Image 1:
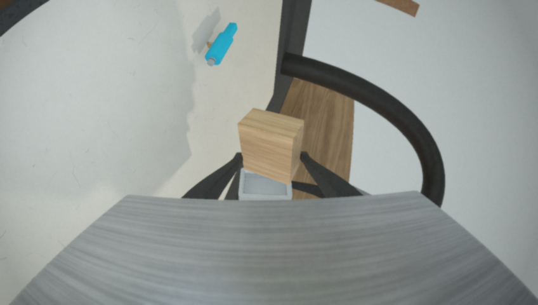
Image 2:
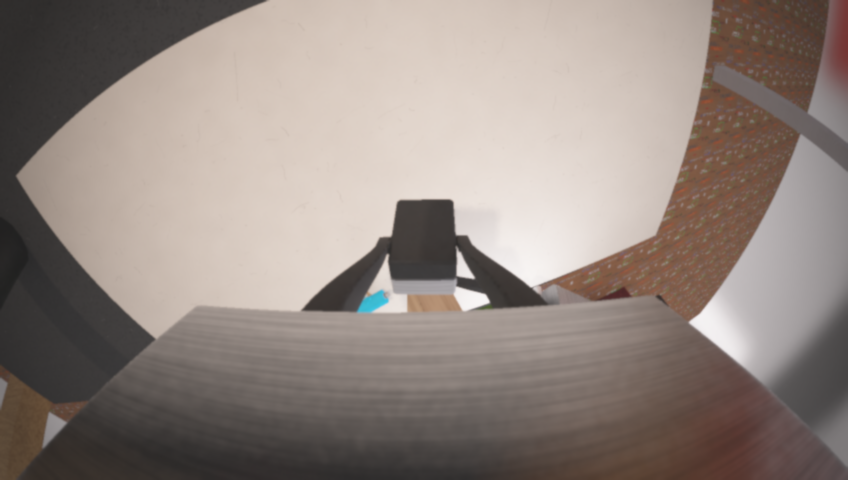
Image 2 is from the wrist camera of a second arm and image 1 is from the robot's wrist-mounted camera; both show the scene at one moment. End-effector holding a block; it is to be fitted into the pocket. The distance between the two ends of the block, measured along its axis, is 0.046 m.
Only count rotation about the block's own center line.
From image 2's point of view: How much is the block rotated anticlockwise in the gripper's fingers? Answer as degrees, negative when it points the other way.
26

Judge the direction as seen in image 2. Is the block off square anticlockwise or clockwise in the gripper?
Anticlockwise

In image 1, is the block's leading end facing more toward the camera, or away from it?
Away

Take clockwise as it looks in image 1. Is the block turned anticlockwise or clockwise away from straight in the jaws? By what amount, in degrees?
26 degrees clockwise

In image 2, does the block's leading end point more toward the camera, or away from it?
Toward

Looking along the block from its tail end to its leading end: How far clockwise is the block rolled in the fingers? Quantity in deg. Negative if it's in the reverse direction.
26
